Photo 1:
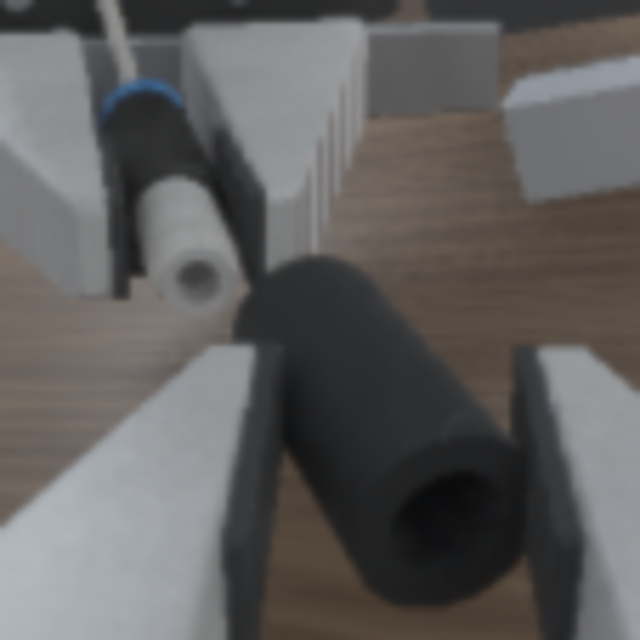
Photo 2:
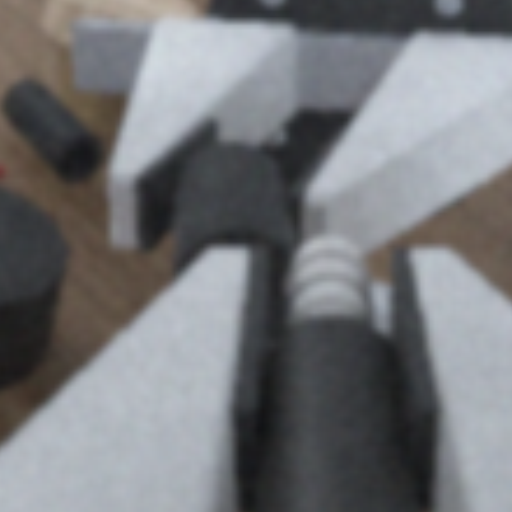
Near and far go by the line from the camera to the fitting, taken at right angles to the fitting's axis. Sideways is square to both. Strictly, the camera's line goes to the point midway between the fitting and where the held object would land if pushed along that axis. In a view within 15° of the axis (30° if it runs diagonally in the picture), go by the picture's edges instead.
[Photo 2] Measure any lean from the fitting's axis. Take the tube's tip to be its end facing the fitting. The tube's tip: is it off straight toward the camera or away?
Toward, by 3.9°.

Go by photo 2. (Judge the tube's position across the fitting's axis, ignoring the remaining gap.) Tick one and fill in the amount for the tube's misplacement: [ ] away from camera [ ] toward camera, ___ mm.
Away from camera, 4.8 mm

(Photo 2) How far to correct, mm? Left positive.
-9.2 mm

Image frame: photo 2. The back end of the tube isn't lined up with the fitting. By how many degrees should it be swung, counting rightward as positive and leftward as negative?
+5.3°

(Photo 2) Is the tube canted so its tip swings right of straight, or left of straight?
Right
